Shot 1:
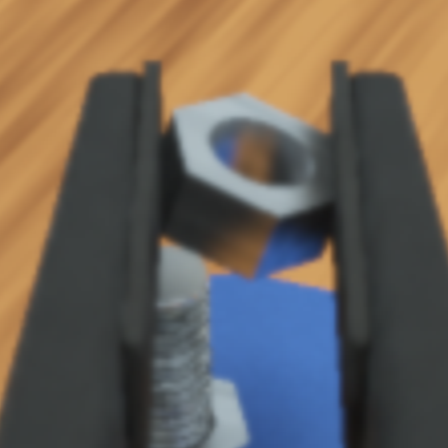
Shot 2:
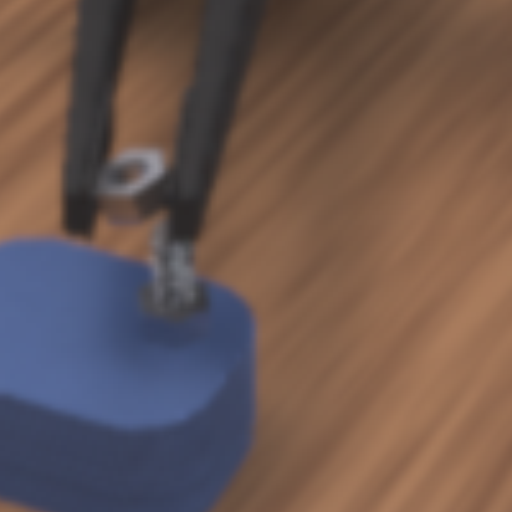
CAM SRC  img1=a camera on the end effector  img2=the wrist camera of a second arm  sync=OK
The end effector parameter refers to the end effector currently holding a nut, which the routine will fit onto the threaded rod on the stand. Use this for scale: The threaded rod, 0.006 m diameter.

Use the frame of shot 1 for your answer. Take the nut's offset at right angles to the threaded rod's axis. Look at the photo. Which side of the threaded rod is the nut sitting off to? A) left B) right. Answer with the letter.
B
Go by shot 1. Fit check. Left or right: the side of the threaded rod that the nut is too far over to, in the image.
Right
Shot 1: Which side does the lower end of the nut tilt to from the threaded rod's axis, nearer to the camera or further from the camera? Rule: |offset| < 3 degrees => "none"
none
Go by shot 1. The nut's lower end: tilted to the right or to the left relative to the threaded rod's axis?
left
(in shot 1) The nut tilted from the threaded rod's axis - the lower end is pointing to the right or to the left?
left
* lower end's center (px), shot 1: [233, 220]
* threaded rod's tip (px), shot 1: [160, 273]
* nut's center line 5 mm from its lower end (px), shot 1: [260, 153]
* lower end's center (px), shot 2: [140, 203]
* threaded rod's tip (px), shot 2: [172, 229]
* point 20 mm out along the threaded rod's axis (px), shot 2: [170, 106]
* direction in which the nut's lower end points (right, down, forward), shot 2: [0.36, 0.75, 0.56]
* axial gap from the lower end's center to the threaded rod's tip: 4.0 mm
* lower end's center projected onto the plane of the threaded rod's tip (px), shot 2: [141, 227]
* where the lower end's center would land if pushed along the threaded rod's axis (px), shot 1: [233, 275]
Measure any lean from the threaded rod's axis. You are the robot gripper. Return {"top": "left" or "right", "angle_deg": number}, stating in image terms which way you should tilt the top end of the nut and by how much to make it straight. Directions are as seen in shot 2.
{"top": "right", "angle_deg": 18}
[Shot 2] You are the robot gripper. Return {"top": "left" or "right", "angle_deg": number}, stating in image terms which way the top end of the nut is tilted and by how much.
{"top": "left", "angle_deg": 18}
